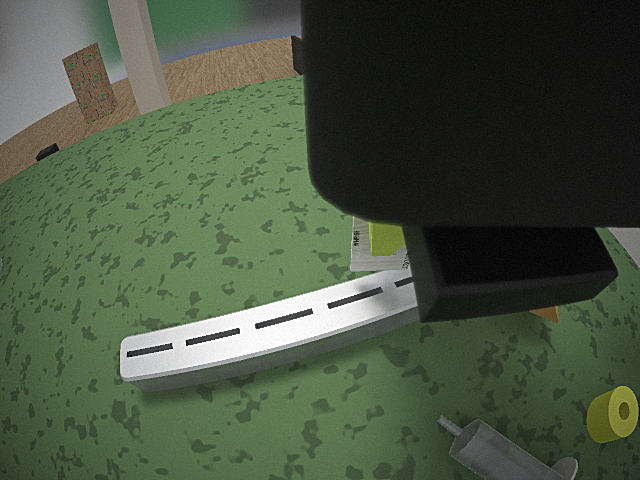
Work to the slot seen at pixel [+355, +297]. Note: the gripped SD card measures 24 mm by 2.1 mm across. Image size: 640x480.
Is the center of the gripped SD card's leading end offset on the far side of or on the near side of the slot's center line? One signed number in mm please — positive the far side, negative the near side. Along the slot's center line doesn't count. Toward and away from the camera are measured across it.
10
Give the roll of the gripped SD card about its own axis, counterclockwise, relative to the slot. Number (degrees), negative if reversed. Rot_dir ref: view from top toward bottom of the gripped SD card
-18
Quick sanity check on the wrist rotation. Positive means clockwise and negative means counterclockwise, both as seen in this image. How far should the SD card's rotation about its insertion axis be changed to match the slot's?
-18°
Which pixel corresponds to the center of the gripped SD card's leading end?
(378, 268)
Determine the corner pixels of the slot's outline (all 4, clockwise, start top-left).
(326, 303), (380, 286), (383, 292), (328, 309)
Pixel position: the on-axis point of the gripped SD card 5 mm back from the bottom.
(380, 261)
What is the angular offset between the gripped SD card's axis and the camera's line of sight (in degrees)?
36
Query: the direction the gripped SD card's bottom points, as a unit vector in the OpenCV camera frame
[0.02, 0.66, 0.75]
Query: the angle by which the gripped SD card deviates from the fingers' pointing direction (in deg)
2
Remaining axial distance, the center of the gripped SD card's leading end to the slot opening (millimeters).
9 mm
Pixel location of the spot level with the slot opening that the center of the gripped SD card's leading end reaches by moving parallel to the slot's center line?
(376, 280)
